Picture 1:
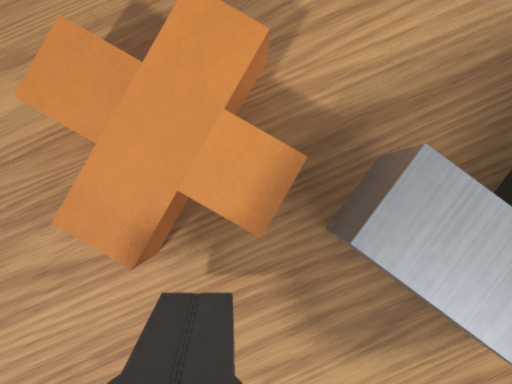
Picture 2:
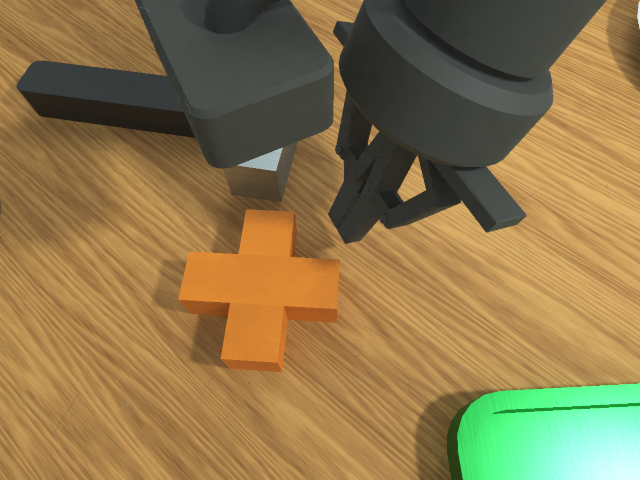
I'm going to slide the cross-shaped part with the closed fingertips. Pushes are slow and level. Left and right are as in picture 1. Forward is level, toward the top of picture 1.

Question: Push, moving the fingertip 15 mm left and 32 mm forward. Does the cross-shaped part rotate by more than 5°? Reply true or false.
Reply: true

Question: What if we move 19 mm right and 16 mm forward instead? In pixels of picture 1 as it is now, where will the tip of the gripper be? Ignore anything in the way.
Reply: [265, 251]

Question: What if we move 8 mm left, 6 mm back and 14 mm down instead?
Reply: [181, 310]
